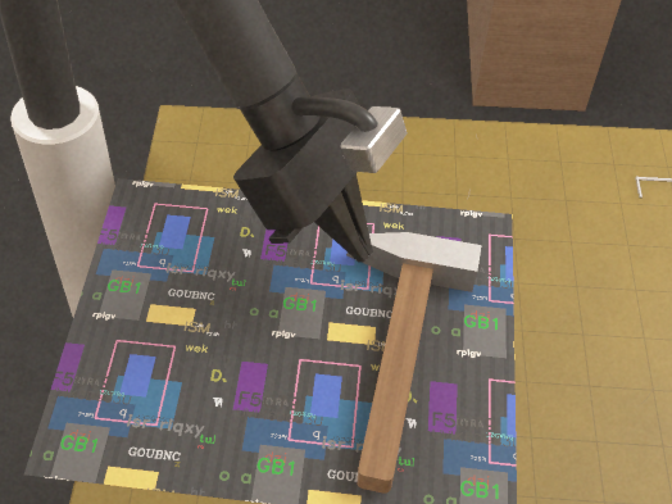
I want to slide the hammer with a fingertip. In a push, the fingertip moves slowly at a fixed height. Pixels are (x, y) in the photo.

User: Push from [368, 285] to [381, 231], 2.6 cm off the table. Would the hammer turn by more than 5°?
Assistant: Yes

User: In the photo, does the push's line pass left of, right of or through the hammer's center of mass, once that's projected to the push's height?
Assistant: Left of it

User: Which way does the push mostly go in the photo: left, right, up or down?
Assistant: up
